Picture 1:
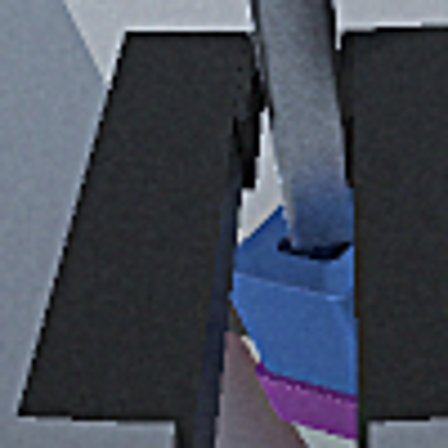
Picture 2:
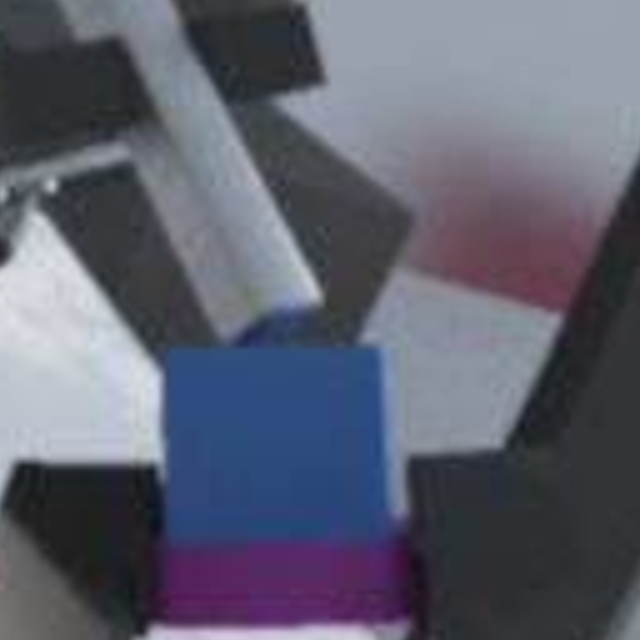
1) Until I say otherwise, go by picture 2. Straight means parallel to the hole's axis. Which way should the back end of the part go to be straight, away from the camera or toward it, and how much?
Toward the camera, 13.3 degrees.
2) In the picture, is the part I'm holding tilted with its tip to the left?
No
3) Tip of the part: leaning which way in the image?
Right
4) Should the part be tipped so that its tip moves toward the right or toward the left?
Its tip should move toward the left.
